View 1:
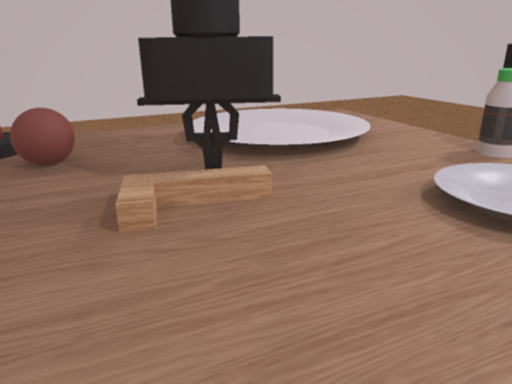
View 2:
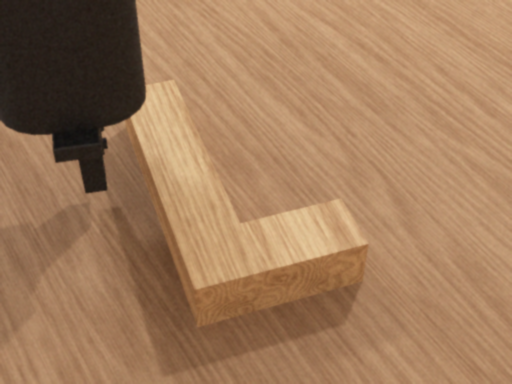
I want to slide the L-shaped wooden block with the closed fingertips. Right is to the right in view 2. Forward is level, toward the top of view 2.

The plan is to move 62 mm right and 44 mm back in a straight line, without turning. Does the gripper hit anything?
Yes.
